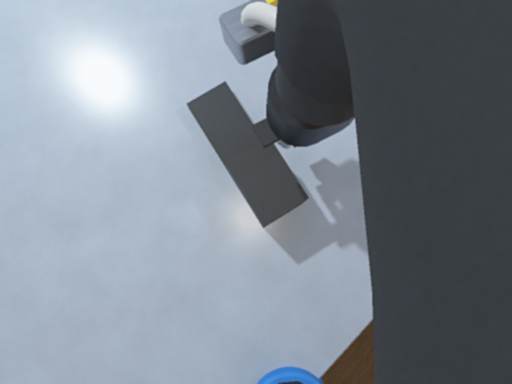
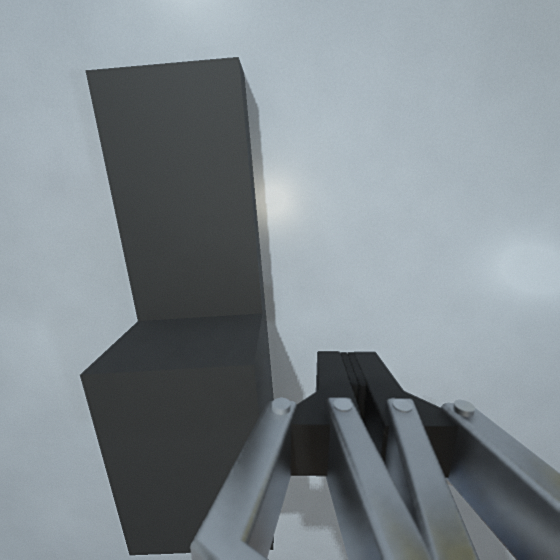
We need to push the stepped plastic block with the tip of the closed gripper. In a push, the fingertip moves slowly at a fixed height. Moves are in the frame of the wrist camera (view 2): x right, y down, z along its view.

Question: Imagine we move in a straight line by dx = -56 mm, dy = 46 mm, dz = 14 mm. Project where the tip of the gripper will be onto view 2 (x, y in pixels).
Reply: (197, 478)

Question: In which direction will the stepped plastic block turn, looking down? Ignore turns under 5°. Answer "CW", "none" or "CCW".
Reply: CW

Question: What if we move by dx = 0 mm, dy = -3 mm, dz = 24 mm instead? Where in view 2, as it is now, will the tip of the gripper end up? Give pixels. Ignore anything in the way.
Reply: (334, 348)
